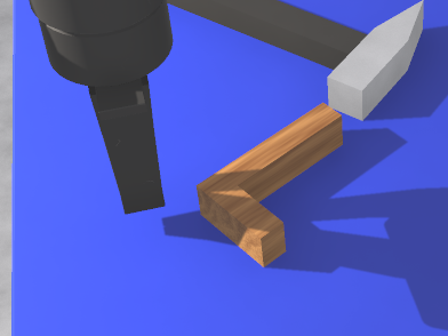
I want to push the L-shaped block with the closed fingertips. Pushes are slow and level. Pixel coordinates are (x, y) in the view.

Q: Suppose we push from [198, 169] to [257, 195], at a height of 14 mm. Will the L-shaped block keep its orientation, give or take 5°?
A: No
